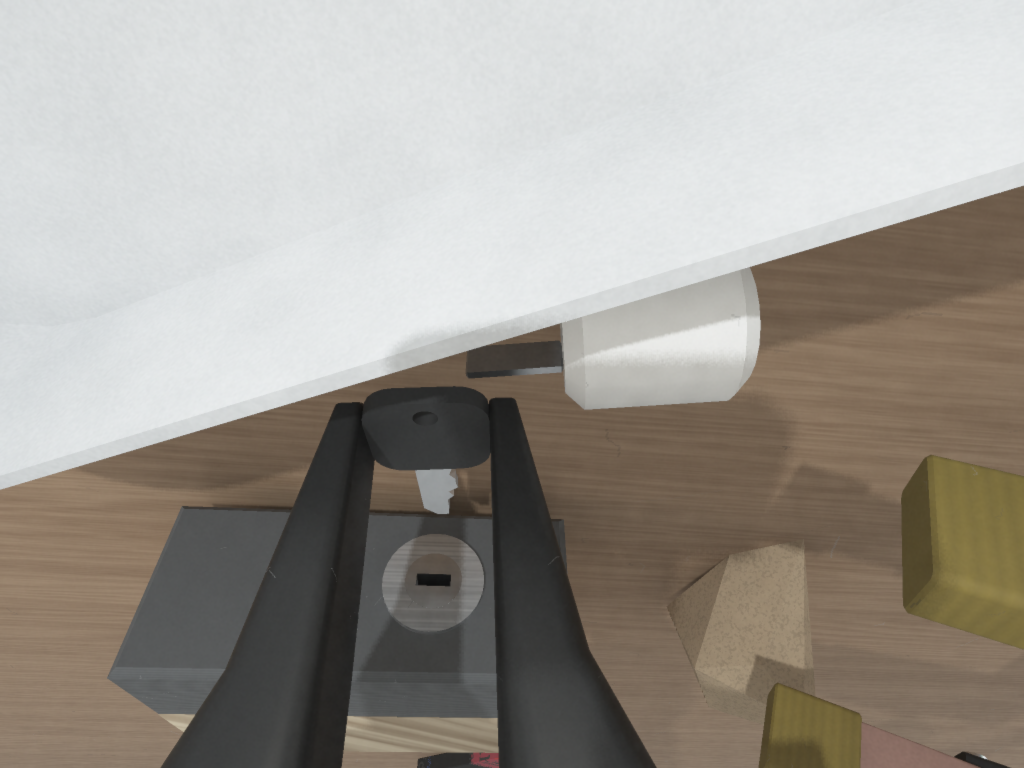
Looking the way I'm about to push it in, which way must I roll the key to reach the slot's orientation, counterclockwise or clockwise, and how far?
Clockwise, 3°.
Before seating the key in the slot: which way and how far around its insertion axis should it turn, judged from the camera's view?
clockwise 3°
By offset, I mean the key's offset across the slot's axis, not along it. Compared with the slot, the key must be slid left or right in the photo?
Left
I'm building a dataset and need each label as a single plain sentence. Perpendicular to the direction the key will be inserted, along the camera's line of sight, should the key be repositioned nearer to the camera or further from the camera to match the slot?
It should be repositioned nearer to the camera.
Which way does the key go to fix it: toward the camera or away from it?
Toward the camera, 3.2 mm.
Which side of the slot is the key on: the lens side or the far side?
the far side
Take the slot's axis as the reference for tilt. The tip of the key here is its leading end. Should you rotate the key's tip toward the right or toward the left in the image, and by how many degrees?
Toward the left, 4°
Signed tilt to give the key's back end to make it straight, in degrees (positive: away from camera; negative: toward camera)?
+4°
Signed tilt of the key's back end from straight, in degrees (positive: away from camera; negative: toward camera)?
-4°
